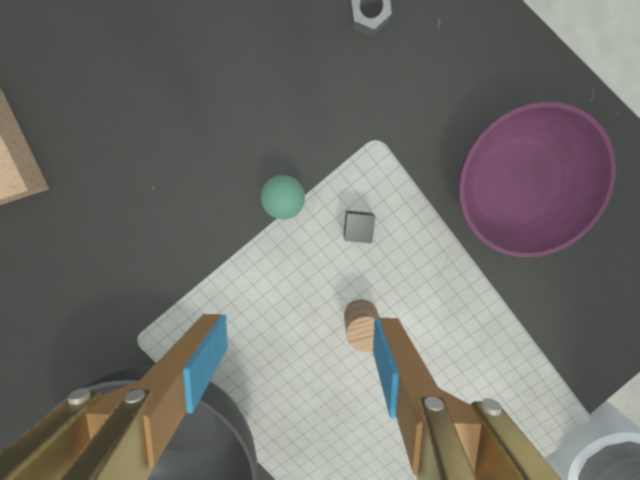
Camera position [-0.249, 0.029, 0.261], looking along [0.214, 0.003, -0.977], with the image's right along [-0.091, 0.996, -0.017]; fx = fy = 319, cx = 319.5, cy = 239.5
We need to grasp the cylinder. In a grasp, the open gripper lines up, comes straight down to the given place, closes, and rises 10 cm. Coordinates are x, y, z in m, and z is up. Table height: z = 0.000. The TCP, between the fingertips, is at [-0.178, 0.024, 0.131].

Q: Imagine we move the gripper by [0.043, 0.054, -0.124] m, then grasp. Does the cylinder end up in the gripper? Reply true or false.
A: true

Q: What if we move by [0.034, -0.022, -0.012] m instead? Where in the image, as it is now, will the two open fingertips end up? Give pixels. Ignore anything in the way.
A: [189, 377] and [318, 380]

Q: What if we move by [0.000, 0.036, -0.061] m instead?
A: [313, 289] and [416, 291]
